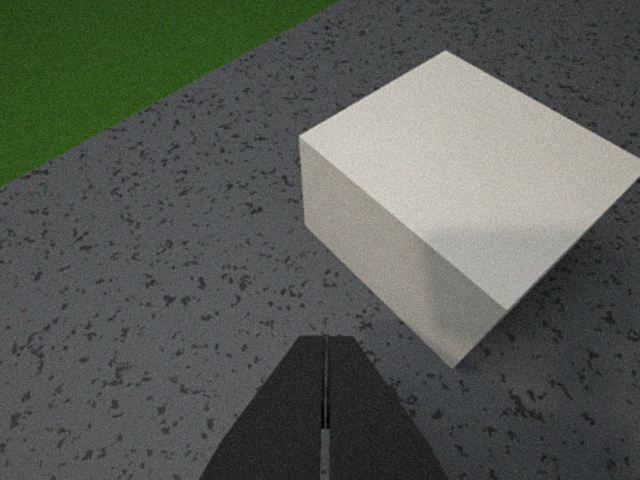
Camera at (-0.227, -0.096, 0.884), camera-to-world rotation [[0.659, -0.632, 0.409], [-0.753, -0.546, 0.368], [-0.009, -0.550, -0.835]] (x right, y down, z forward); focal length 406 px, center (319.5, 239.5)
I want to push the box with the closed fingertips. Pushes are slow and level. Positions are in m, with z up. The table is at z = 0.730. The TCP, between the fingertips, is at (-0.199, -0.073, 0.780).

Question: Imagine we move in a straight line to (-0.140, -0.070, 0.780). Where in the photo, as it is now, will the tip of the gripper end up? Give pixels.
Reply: (435, 203)

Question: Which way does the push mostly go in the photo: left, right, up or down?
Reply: up

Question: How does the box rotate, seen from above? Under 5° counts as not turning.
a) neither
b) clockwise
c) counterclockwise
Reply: a
